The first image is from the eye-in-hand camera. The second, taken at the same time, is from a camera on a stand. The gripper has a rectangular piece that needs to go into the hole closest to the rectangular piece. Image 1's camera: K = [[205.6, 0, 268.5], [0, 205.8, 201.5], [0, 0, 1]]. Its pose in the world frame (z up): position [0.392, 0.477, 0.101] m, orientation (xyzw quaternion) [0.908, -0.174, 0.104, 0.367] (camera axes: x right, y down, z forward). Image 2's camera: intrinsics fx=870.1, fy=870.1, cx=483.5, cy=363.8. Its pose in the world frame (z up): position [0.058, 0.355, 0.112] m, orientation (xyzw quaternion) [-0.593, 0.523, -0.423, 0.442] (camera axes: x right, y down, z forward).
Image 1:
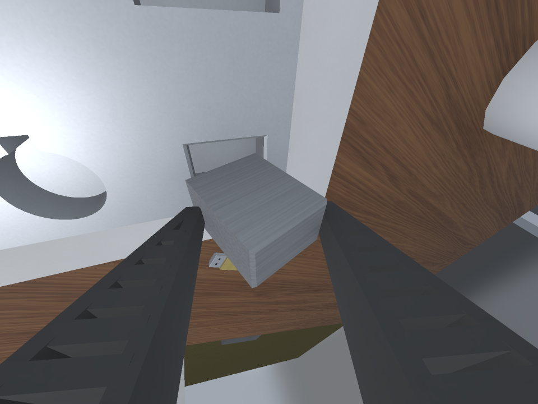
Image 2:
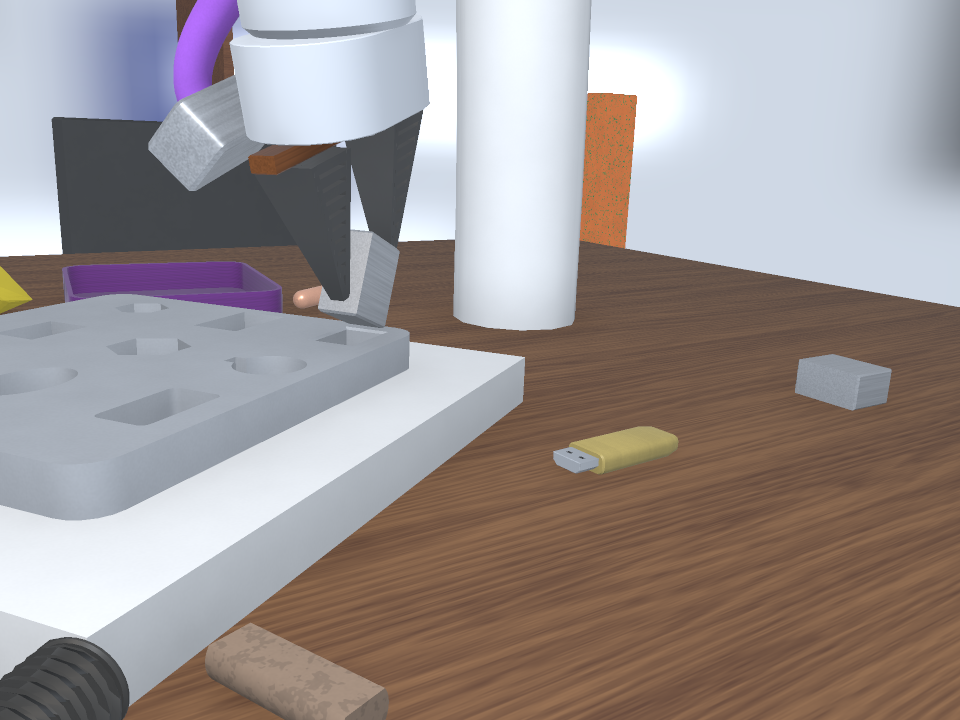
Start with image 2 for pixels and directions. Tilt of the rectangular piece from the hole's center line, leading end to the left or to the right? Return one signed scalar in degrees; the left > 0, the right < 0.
11
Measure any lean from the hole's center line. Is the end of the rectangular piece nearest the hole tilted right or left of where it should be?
left
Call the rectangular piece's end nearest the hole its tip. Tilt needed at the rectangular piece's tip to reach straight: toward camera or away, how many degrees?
Away, 19°
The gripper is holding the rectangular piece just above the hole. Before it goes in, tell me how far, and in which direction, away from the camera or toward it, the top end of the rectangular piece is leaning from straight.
19 degrees, away from the camera
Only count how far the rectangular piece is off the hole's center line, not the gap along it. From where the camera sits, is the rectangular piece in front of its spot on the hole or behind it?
in front
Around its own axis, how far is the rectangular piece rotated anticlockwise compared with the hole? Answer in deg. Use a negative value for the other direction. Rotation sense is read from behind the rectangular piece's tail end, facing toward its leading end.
1
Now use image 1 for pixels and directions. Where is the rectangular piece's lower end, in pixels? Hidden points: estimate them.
(225, 184)
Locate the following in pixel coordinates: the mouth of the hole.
(229, 164)
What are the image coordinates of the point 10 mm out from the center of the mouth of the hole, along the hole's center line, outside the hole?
(235, 180)
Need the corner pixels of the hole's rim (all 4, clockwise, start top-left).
(186, 146), (264, 138), (264, 179), (197, 190)
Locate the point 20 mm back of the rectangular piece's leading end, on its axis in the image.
(261, 217)
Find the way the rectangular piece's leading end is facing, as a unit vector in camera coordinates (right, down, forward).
[-0.65, -0.52, 0.56]
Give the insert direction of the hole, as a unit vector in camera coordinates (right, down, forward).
[-0.32, -0.63, 0.71]
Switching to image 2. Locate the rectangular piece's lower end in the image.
(351, 320)
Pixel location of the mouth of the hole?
(348, 335)
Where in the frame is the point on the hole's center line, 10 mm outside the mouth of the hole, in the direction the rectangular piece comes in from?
(348, 310)
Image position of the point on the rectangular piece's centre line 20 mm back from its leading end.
(361, 270)
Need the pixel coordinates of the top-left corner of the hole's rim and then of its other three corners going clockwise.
(311, 339), (346, 327), (384, 332), (351, 345)
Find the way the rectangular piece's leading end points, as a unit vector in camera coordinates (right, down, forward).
[-0.18, 0.98, -0.10]
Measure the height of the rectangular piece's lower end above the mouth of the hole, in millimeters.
7 mm
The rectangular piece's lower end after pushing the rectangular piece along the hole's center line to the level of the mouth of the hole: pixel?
(351, 338)
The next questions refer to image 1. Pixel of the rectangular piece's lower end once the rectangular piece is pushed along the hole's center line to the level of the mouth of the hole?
(221, 173)
